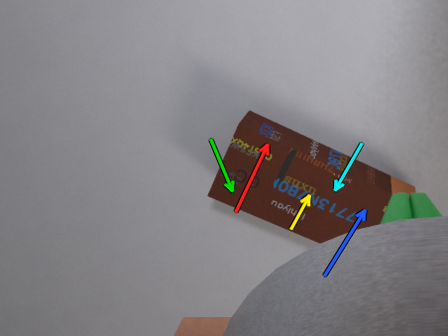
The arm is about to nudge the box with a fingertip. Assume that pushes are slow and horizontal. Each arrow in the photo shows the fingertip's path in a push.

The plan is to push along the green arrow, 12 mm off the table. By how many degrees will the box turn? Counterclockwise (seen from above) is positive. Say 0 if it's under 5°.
18
